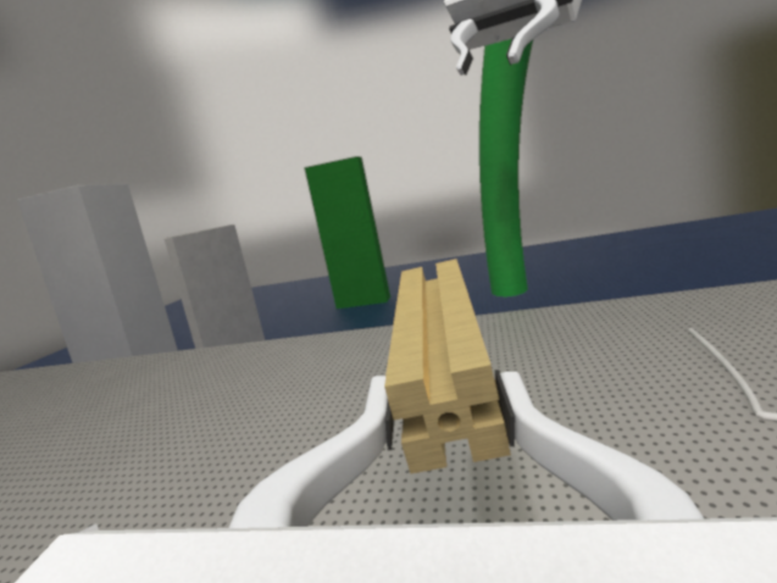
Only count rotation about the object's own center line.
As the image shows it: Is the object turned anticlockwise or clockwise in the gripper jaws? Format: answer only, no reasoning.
Anticlockwise
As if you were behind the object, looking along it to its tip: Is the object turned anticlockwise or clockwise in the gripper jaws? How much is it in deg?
Anticlockwise, 11.0 degrees
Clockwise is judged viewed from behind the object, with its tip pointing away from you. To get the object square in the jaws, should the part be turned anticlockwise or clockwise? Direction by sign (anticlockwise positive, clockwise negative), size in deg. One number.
-11.0
